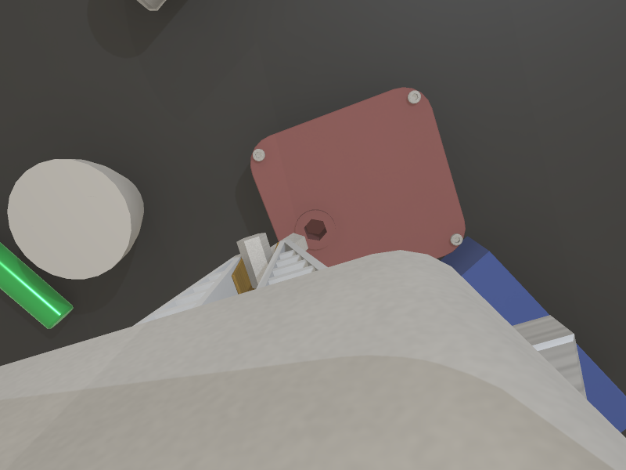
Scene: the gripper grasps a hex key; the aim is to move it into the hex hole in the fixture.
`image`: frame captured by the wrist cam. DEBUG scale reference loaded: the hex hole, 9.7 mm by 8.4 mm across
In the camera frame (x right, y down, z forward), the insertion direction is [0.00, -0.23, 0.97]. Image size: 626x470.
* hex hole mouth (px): (315, 229)
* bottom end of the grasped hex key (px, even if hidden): (297, 244)
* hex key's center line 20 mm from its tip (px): (275, 259)
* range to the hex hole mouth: 18.0 cm
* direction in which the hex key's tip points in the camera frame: [0.33, -0.24, 0.91]
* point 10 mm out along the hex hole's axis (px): (315, 235)
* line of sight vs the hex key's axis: 26.7 degrees
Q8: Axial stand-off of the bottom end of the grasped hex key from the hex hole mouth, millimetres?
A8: Can't tell exactly from nearly end-on: about 1 to 20 mm. A look from the side would help.
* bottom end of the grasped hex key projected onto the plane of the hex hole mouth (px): (298, 235)
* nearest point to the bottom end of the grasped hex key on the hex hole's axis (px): (315, 238)
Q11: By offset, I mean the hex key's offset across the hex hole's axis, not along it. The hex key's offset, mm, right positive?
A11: -7 mm
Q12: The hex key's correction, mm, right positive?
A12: 7 mm
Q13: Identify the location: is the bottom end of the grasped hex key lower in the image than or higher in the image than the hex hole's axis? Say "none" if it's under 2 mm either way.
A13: lower
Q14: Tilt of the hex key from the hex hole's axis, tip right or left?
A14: right
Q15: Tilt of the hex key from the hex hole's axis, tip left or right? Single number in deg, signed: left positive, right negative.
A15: -19.6
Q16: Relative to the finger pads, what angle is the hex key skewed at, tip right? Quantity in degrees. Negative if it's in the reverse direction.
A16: 19.0
